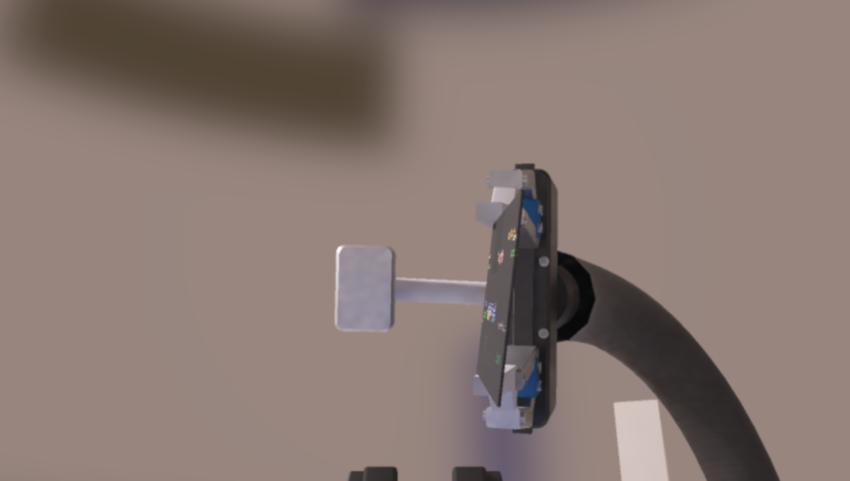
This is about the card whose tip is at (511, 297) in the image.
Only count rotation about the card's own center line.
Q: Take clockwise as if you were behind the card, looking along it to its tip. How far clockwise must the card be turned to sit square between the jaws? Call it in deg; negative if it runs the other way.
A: 5.7

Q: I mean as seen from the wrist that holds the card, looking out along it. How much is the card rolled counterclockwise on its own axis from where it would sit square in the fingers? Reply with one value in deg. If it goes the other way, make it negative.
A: 5.7

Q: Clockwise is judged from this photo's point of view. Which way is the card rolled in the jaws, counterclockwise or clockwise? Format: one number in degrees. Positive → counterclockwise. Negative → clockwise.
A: -5.7

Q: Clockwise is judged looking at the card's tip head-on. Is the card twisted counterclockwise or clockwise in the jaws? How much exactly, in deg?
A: clockwise, 5.7°
